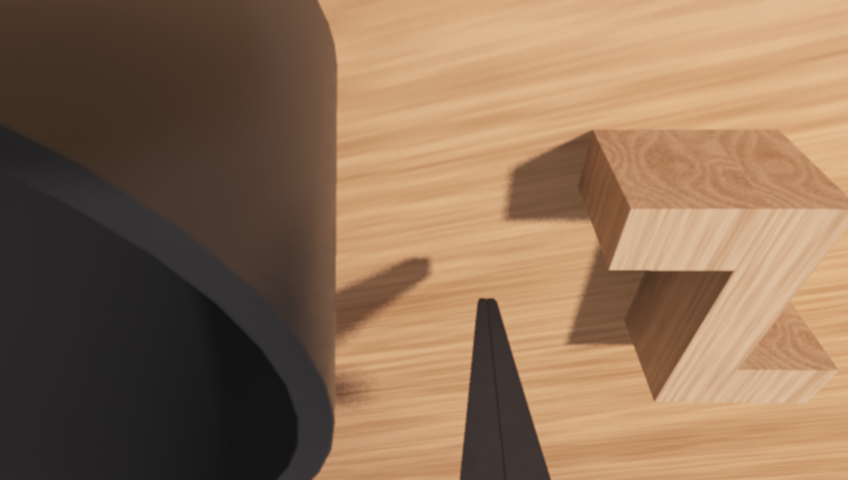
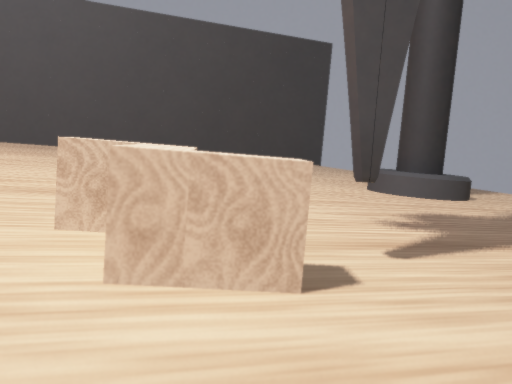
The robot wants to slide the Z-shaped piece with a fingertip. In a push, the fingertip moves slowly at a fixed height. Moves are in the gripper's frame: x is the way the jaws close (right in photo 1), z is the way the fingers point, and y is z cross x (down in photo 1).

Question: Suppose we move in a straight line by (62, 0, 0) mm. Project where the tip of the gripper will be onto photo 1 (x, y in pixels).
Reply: (736, 306)

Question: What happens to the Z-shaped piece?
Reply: It slides along with almost no turn.
